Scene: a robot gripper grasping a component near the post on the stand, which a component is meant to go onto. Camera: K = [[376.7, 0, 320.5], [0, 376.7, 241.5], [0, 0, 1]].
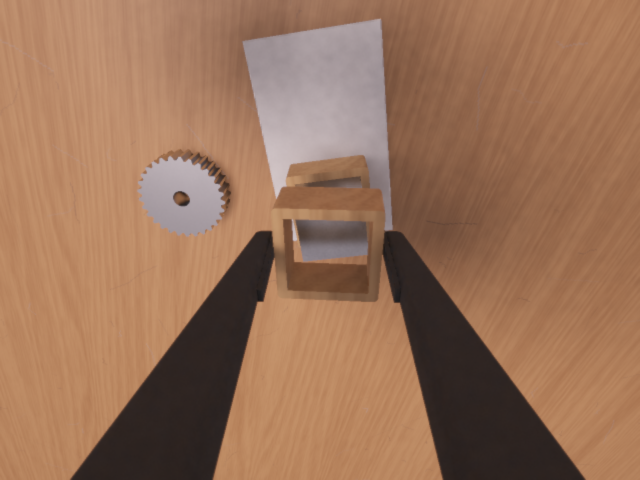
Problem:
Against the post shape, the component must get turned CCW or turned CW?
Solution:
CCW

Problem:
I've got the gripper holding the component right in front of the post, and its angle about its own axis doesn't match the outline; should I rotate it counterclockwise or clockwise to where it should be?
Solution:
Rotate it 8° counterclockwise.

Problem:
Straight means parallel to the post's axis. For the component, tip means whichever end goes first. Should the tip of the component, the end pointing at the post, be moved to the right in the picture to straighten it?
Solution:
No

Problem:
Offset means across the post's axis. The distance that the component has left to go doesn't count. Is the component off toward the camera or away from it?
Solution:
toward

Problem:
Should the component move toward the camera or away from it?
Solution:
away

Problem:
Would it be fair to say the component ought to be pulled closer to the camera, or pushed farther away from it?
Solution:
pushed
